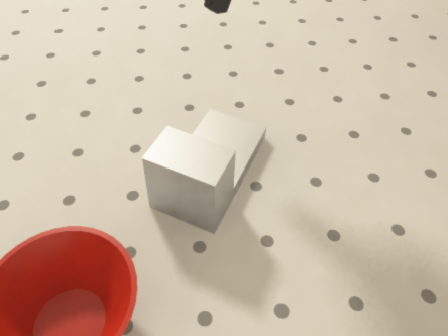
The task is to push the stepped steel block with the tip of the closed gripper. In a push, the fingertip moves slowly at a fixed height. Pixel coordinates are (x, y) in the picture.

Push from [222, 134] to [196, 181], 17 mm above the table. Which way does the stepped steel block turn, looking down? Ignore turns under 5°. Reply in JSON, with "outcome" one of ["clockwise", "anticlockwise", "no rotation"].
{"outcome": "no rotation"}
